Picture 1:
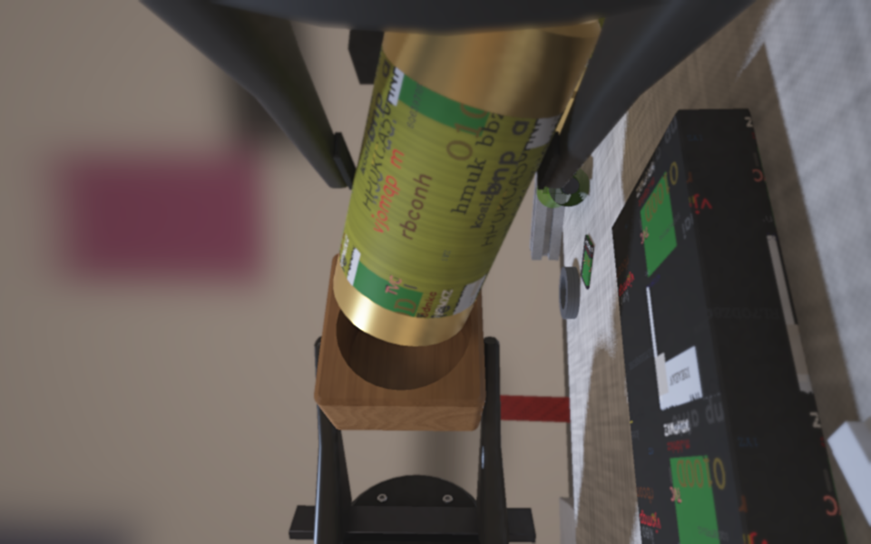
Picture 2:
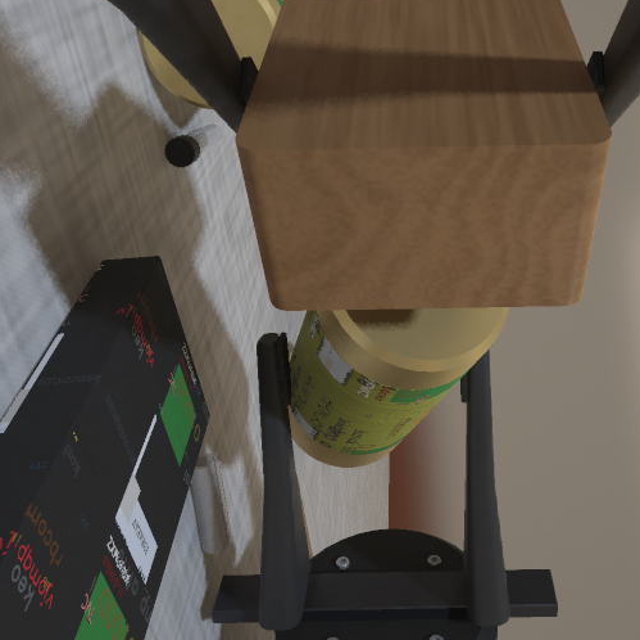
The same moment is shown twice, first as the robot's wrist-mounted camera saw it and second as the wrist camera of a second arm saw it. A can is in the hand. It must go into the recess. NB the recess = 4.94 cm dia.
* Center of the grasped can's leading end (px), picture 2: (422, 276)
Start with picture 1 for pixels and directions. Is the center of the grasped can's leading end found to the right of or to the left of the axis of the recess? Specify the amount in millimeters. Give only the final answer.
Right, 0.8 mm
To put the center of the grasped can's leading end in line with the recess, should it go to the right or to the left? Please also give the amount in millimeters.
Left, 0.8 mm
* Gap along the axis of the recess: 18.8 mm
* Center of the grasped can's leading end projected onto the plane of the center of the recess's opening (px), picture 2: (420, 213)
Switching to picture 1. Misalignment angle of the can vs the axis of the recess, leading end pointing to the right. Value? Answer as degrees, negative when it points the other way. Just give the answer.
-20
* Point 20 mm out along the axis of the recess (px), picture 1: (399, 298)
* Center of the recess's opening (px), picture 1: (403, 324)
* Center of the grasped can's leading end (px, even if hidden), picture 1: (401, 296)
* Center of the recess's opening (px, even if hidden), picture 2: (422, 218)
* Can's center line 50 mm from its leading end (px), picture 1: (444, 167)
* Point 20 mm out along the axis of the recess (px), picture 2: (424, 284)
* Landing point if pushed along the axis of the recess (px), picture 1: (405, 319)
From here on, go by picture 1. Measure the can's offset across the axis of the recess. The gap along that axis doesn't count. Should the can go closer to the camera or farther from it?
Closer
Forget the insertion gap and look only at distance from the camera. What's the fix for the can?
Move it toward the camera.
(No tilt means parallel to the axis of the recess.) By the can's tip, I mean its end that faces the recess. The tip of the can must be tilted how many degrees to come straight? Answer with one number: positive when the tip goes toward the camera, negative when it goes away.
-16°
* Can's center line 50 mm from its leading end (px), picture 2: (375, 353)
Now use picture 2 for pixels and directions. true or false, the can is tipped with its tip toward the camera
true
